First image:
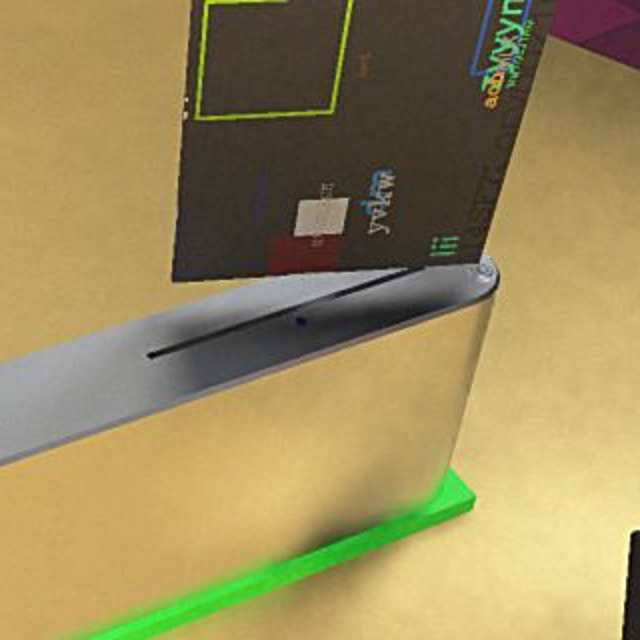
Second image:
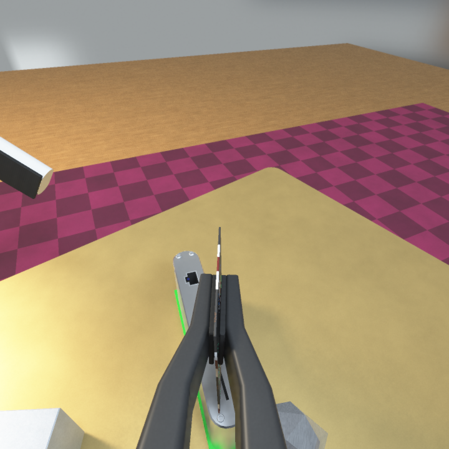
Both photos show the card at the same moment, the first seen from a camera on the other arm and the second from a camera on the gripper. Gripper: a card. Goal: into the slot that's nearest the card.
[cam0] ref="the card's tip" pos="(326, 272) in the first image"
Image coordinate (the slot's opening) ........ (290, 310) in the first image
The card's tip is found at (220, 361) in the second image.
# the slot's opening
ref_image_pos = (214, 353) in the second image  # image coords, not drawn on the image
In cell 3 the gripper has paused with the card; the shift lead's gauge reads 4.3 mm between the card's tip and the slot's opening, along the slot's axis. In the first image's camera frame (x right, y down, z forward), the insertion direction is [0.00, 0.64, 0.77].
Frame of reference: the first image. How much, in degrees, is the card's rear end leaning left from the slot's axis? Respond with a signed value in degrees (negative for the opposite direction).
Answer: -2

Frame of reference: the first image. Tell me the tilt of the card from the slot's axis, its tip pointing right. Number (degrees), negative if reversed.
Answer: -2

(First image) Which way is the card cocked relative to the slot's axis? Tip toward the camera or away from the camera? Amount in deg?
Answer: 1° away

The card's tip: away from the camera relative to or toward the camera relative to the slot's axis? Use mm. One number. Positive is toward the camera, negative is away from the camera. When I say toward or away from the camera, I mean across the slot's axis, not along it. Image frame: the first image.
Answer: -6

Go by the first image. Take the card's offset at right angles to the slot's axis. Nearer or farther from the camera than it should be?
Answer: farther

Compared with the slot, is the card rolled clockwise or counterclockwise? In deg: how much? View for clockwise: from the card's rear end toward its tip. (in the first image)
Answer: 18° clockwise

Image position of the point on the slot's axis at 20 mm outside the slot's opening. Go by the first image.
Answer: (302, 210)

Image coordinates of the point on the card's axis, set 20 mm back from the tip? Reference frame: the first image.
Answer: (345, 171)

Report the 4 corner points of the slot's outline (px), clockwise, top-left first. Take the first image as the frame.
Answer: (149, 352), (417, 265), (422, 270), (153, 358)

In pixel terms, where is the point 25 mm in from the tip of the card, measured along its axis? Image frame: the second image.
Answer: (219, 342)

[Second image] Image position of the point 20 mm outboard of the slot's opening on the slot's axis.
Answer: (214, 337)

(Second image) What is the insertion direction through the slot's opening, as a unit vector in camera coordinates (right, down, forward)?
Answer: [-0.02, 0.75, 0.66]

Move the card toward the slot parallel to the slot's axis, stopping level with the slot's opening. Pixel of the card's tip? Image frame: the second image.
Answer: (220, 365)

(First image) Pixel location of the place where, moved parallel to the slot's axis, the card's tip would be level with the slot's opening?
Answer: (323, 292)
